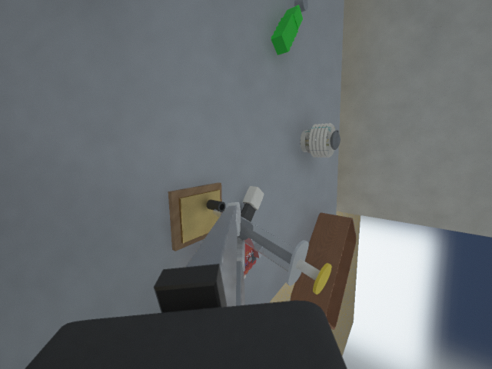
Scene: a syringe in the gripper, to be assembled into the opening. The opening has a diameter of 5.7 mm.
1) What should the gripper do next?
Tilt the syringe's tail end 13 degrees up in the image, pivoting on its tip. Move the syringe 5.0 mm up in the image and 8.3 mm away from the camera. Then slide it straight in.
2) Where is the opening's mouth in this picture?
(222, 207)
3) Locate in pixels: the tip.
(214, 211)
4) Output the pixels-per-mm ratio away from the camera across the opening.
0.8
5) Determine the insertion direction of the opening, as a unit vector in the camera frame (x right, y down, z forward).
[-0.79, -0.10, 0.61]
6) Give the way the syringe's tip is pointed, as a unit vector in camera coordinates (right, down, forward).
[-0.71, -0.30, 0.64]
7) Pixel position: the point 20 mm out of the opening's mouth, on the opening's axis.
(240, 211)
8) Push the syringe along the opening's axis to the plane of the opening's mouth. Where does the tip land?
(213, 211)
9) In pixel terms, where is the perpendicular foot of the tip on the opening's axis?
(222, 207)
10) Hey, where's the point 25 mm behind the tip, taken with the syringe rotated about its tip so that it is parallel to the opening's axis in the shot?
(238, 217)
